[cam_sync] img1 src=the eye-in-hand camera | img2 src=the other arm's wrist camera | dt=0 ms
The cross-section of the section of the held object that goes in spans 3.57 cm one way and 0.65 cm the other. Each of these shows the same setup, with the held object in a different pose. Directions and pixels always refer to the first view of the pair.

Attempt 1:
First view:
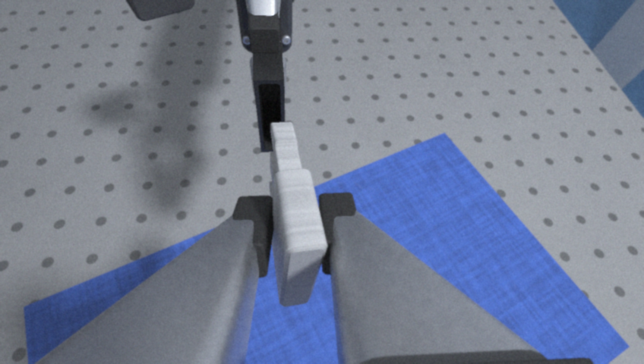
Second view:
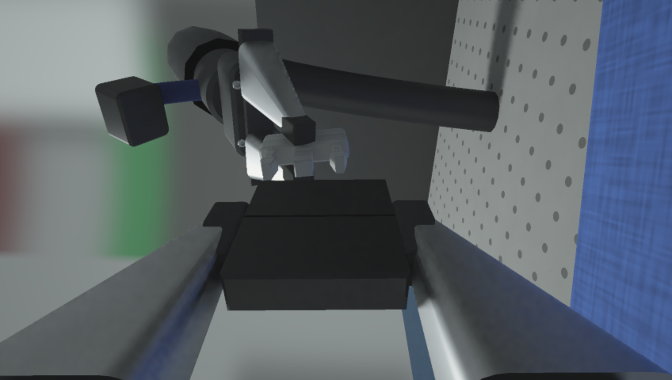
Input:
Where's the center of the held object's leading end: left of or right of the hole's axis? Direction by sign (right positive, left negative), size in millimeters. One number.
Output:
2.2
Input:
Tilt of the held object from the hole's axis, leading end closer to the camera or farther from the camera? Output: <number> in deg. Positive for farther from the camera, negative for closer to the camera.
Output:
3
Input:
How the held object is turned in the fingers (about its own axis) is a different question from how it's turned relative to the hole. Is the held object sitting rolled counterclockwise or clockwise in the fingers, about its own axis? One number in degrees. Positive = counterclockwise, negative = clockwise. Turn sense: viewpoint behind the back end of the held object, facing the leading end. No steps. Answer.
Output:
-8
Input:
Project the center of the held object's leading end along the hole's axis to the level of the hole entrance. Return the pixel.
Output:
(276, 104)
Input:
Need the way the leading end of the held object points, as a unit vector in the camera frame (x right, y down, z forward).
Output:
[-0.20, -0.79, 0.57]

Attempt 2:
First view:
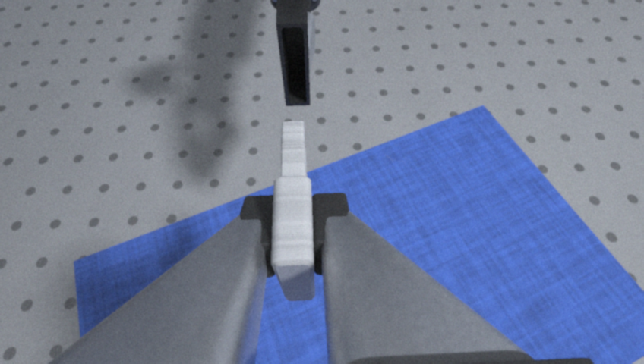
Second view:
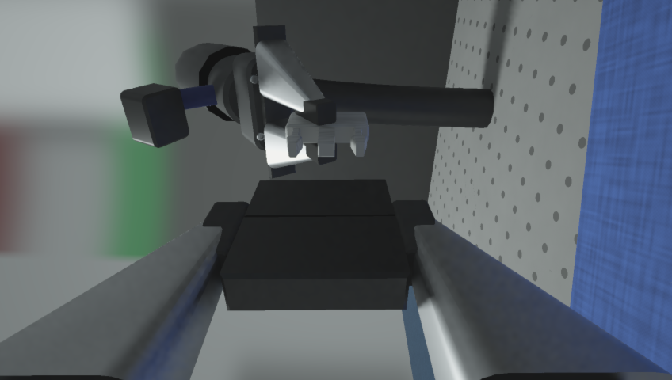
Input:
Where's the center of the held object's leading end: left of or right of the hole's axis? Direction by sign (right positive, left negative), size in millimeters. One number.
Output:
0.0
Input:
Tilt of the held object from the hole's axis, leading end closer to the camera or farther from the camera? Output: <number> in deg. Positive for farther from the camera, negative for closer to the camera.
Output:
0
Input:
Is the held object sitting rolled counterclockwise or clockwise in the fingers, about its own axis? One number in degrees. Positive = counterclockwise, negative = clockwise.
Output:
0
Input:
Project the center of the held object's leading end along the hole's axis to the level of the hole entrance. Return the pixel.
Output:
(295, 69)
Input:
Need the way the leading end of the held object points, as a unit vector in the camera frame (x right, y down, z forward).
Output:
[-0.04, -0.86, 0.51]
